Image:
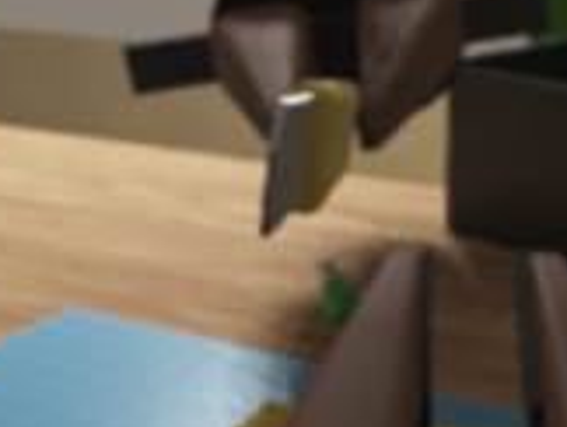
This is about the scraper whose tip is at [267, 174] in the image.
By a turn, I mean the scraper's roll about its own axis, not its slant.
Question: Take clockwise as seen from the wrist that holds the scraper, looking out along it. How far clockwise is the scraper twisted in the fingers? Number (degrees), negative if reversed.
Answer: -19
